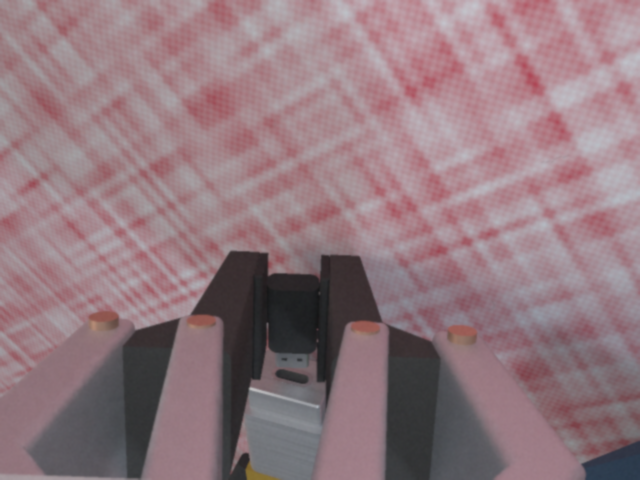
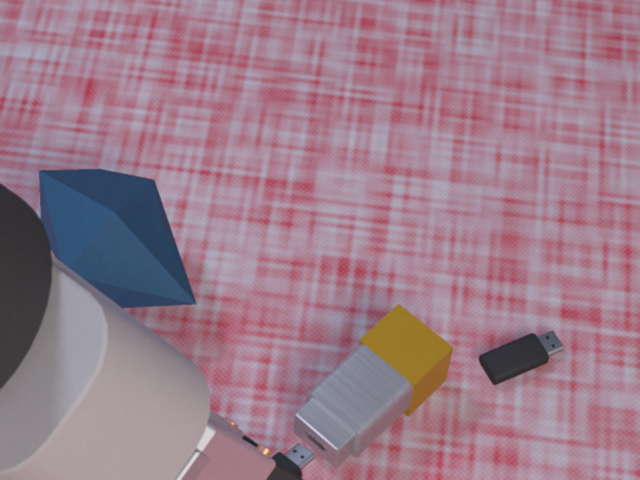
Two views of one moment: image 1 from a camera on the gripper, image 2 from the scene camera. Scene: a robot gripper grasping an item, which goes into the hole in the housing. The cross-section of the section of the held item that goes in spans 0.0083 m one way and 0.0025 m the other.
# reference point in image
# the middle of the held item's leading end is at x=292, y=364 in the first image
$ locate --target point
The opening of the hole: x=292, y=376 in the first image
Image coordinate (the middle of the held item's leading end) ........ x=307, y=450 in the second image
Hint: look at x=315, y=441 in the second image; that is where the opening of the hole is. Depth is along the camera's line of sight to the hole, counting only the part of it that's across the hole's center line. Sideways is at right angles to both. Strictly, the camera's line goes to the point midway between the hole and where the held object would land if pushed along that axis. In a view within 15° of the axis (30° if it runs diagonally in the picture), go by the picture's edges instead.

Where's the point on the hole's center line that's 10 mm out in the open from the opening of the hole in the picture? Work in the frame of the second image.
x=293, y=461
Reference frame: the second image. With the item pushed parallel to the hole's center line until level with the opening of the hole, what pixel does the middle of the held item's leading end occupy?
x=315, y=442
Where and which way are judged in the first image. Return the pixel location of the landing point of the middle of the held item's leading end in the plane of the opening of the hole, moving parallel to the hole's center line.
x=293, y=374
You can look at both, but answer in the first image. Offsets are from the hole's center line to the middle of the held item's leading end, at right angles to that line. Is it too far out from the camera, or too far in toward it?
Too far out from the camera, 0.6 mm.
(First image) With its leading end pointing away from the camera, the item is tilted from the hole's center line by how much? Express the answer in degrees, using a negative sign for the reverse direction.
1.4
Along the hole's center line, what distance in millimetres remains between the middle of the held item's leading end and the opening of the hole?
3.8 mm
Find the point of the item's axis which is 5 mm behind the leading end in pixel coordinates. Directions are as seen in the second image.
x=295, y=459
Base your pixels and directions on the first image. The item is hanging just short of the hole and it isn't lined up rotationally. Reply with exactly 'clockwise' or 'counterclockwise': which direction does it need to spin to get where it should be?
clockwise
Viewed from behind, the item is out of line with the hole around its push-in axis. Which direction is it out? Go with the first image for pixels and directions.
Counterclockwise
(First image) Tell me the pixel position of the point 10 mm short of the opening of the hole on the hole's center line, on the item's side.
x=289, y=349
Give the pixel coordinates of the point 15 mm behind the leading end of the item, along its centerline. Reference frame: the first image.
x=292, y=322
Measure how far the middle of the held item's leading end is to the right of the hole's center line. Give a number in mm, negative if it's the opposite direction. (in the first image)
0.3
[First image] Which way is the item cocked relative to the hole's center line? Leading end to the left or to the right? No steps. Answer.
Left
